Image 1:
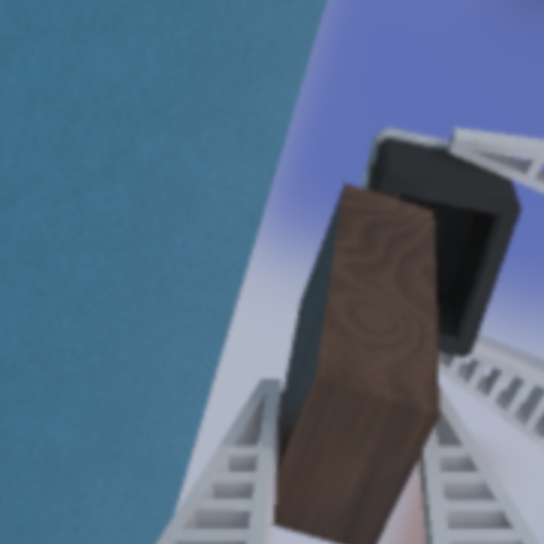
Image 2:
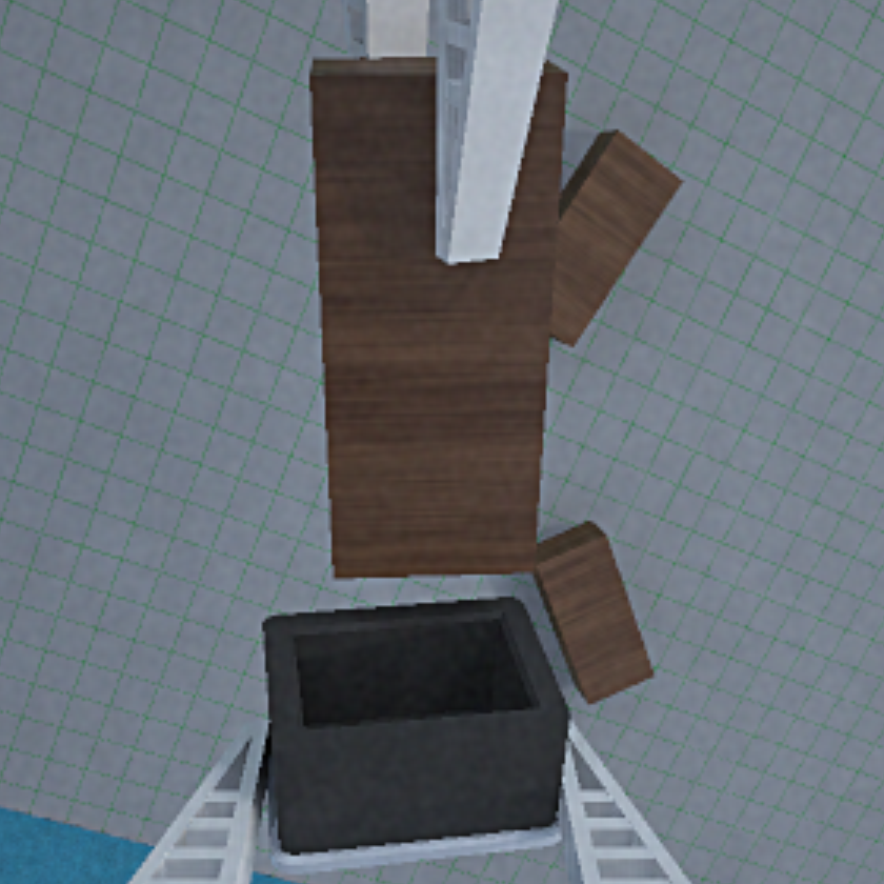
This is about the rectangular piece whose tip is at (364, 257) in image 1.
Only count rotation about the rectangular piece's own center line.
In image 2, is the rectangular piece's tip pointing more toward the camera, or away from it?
Away

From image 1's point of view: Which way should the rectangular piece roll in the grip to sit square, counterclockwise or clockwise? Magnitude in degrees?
Counterclockwise, 18.8°

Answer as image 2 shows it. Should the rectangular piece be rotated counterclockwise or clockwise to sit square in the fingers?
Counterclockwise
